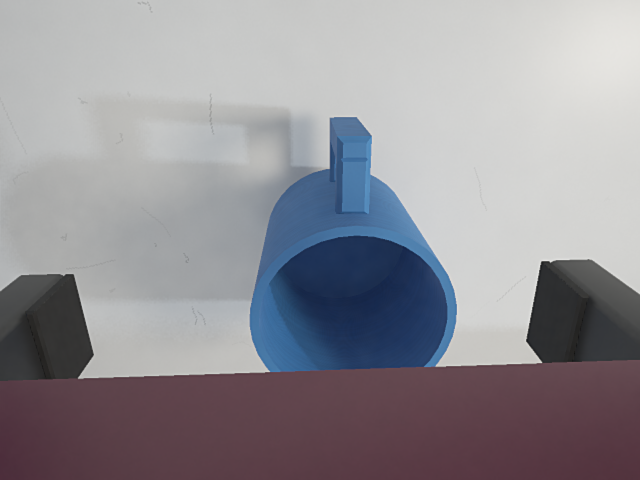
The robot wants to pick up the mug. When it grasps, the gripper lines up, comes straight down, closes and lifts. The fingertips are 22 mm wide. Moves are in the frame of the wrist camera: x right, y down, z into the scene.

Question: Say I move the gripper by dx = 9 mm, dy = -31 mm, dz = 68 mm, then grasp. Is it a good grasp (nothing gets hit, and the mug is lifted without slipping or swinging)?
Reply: Yes

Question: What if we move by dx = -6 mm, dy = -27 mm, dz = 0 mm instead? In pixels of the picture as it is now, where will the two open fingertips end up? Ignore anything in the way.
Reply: (60, 199) and (507, 188)

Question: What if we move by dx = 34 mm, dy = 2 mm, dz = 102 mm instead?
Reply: (275, 283) and (503, 276)

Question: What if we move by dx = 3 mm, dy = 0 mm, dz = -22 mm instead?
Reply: (44, 334) and (602, 317)

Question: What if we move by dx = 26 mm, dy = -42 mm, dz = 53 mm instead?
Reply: (236, 171) and (533, 165)
